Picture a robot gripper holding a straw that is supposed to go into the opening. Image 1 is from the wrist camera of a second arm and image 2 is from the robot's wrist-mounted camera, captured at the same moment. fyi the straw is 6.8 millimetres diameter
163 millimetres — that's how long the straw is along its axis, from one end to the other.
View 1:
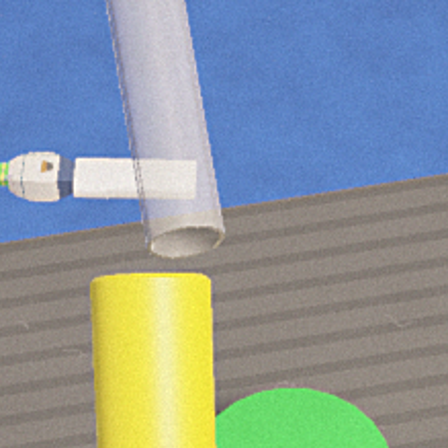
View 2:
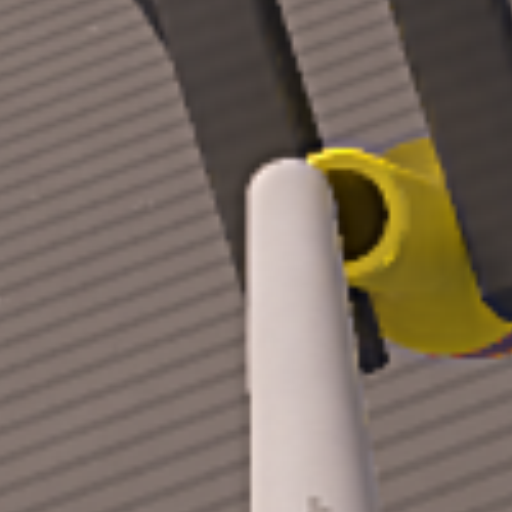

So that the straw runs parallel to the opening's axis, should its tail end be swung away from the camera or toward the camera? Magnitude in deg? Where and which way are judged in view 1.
toward, 16°
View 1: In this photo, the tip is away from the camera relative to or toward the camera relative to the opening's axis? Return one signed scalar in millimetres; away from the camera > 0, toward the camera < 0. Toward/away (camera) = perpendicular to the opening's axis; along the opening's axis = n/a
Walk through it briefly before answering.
Tip at (185, 242), opening at (150, 277)
Gap along the axis ≈ 2.7 mm
Pushed straight in, it lands at (186, 274)
Its miss has a component of 1.8 px toward the camera
Scale that way ≈ 0.92 px/mm
Offset = 1.8 / 0.92 = 2.0 mm
Answer: -2.0
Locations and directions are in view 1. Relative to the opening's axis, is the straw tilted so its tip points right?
yes
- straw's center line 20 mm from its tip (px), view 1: (148, 23)
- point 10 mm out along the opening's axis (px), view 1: (145, 157)
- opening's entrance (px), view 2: (342, 215)
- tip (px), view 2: (290, 202)
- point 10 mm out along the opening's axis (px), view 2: (318, 208)
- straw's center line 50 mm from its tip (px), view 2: (301, 331)
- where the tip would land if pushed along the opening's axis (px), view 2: (297, 204)
